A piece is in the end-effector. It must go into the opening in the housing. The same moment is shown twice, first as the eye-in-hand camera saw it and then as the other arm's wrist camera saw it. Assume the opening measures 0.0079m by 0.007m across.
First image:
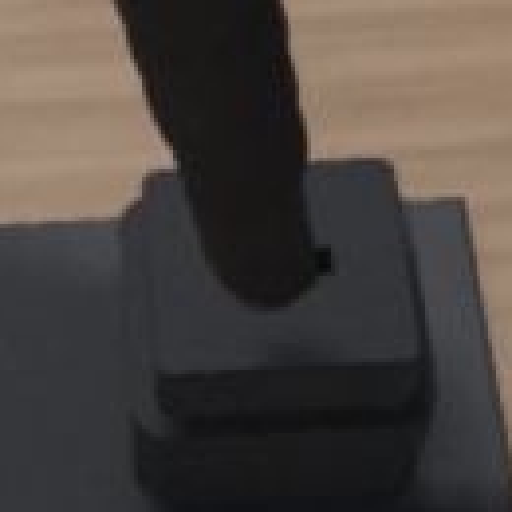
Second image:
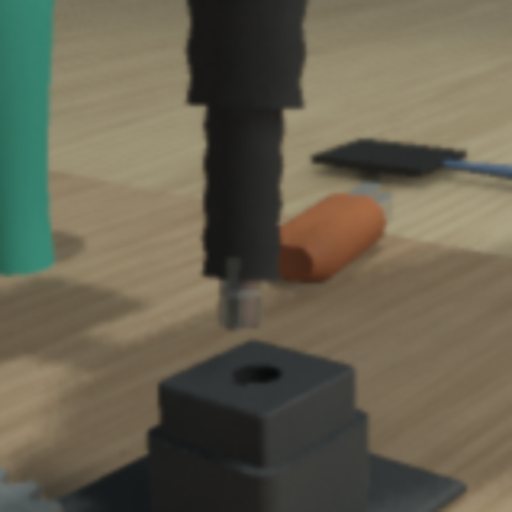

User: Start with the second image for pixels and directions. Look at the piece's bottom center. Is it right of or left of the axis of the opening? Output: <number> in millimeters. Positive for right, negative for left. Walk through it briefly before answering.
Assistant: Bottom at (239, 325), opening at (257, 374)
Gap along the axis ≈ 5.7 mm
Pushed straight in, it lands at (240, 363)
Its miss has a component of 15.9 px left
Scale that way ≈ 7.15 px/mm
Offset = 15.9 / 7.15 = 2.2 mm
So: -2.2
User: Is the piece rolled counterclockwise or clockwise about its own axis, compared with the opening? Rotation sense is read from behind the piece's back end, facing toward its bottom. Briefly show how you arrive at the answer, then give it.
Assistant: Across its bottom, its midline runs from (218, 323) to (260, 326)
Matched to the opening, that would run from (223, 322) to (256, 328)
So it's rolled about 24° counterclockwise
So: Counterclockwise
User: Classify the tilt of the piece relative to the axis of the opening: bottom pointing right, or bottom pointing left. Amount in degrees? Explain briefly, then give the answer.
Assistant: Bottom at (239, 325)
30 mm back along its center line: (244, 97)
If it were straight, that would be at (232, 101)
The difference has a component of 12.6 px right
At about 7.75 px/mm, that's 12.6 / 7.75 = 1.6 mm
Its back end leans asin(1.6 / 30) = 3° that way, so its bottom points left
So: 3° left
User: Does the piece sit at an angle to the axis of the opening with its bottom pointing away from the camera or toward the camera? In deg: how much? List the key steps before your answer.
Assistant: If it were straight, the piece would be seen about 70° from end-on
It's seen about 79° from end-on
Its back end leans 79 - 70 = 9° away from the camera, so its bottom points toward the camera
So: 9° toward
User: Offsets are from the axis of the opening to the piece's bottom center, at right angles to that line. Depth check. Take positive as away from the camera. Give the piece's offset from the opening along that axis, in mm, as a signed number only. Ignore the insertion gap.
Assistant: +4.1
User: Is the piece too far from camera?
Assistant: Yes
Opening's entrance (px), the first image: (278, 262)
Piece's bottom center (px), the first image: (266, 278)
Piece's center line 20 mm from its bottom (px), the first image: (237, 165)
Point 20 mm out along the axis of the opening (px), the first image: (292, 135)
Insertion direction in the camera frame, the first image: [0.06, 0.53, 0.84]
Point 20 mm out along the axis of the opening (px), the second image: (253, 231)
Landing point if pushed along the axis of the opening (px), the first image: (263, 311)
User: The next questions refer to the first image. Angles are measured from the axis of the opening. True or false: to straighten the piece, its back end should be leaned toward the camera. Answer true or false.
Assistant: false
